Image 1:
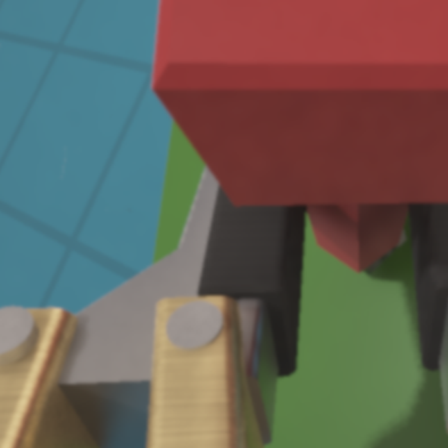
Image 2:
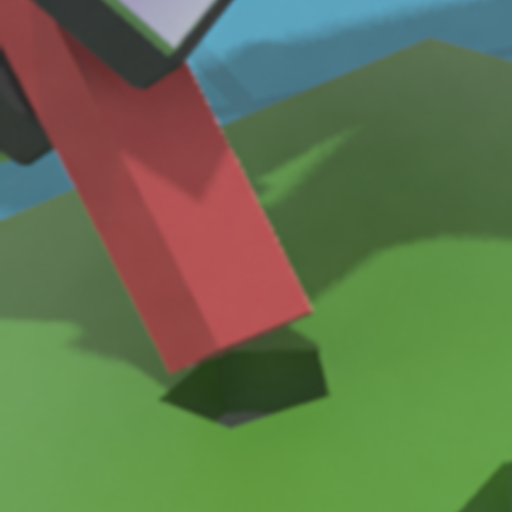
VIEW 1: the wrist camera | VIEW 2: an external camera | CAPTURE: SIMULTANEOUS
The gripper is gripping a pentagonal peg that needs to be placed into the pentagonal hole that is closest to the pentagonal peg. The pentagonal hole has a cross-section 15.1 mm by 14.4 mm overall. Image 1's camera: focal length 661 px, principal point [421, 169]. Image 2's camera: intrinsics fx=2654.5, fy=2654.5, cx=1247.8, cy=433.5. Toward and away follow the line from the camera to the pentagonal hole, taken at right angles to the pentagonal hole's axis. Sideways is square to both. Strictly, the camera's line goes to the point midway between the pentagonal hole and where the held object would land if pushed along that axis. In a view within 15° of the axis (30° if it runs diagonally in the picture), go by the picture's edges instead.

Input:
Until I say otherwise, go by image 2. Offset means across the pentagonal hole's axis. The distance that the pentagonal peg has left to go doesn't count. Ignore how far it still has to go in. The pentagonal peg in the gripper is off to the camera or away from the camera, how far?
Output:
Away from the camera, 1 mm.
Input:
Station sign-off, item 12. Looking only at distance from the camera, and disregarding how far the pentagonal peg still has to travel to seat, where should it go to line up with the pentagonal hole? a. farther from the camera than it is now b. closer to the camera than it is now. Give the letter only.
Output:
b
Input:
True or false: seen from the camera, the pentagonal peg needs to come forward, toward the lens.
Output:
True
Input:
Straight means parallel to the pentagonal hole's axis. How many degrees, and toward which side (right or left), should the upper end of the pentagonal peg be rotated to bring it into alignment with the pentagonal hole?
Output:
15° to the right
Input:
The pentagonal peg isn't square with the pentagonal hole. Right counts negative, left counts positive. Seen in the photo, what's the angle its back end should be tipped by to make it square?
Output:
-15°
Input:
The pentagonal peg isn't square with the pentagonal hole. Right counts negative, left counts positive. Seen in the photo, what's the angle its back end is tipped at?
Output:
15°
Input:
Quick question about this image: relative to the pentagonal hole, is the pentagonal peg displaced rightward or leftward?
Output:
It's displaced rightward.
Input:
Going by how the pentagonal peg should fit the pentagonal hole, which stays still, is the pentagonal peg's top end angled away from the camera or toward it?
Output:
The top end is angled 30 degrees away from the camera.
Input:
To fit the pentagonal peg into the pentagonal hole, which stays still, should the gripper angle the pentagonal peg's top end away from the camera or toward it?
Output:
Angle the top end 30 degrees toward the camera.
